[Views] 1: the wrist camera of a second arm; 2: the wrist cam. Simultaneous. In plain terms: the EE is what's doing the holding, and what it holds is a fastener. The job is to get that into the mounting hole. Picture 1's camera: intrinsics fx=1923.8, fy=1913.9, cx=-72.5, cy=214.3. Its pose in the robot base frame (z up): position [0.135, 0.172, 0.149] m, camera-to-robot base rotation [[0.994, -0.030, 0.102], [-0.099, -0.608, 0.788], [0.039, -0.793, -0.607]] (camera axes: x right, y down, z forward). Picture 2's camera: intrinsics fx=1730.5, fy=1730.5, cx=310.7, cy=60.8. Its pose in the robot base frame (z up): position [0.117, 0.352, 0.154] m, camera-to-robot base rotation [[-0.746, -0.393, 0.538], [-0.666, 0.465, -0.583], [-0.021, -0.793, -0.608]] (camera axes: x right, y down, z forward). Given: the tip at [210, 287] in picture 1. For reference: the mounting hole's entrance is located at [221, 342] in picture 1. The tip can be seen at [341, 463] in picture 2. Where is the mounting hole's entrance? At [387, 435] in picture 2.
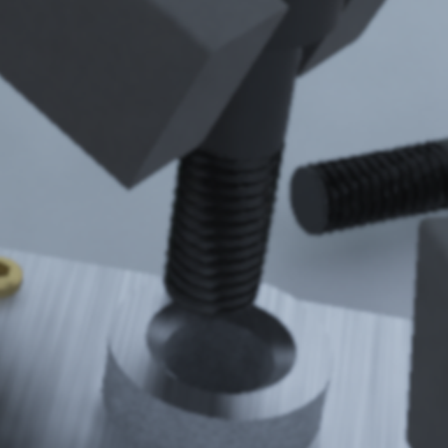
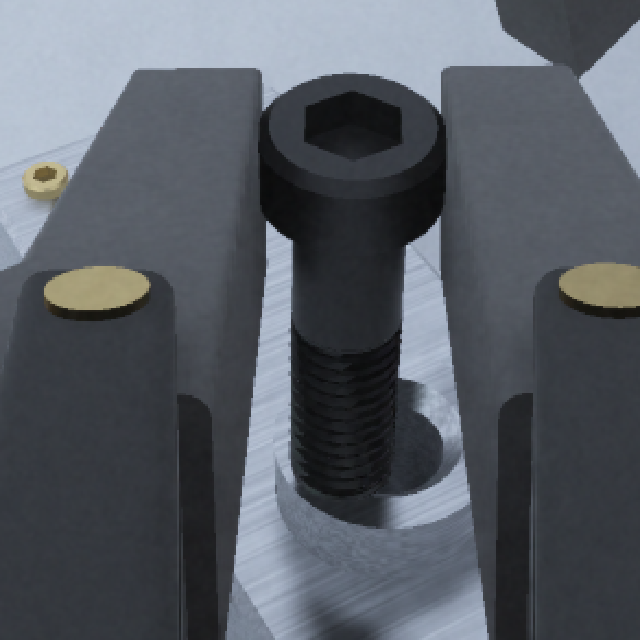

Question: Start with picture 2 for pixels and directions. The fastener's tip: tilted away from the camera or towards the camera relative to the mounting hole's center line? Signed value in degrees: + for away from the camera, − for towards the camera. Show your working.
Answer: If it were straight, the fastener would be seen about 39° from end-on
It's seen about 40° from end-on
Its back end leans 40 - 39 = 1° away from the camera, so its tip points towards the camera
So: -1
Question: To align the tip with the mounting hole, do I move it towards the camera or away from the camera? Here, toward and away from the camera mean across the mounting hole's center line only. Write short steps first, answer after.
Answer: Picture 2: tip at [341, 463], mounting hole at [387, 435]
Picture 1: tip at [210, 287], mounting hole at [221, 342]
Let g be the gap along the axis, d the offset away from picture 2's camera, and s the offset to the right in picture 2
s ≈ -3.5 mm
In picture 2 it looks -2.1 mm out along the axis: 0.65 g + 0.76 d + 0.02 s = -2.1
In picture 1 it looks 4.3 mm out along the axis: 0.76 g - 0.33 d - 0.56 s = 4.3
Solving: g = 1.4 mm, d = -3.9 mm
So: Away
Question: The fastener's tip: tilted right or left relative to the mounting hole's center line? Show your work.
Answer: Tip at [341, 463]
30 mm back along its center line: [351, 159]
If it were straight, that would be at [336, 161]
The difference has a component of 15.6 px right
At about 15.44 px/mm, that's 15.6 / 15.44 = 1.0 mm
Its back end leans asin(1.0 / 30) = 2° that way, so its tip points left
So: Left
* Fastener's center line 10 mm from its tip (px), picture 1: [225, 190]
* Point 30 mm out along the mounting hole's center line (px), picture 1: [278, 18]
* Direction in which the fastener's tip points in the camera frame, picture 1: [-0.02, 0.78, 0.63]
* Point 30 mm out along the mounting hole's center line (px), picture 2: [389, 138]
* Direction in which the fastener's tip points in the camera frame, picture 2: [-0.01, 0.80, 0.60]
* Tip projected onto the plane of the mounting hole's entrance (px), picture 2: [341, 475]
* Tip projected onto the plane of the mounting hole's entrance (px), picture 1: [208, 300]
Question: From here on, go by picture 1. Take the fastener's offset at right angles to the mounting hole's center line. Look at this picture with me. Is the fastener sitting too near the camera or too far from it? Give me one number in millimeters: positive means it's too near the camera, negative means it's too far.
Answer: -5.0 mm
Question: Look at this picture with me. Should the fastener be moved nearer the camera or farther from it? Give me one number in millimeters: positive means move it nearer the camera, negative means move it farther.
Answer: +5.0 mm
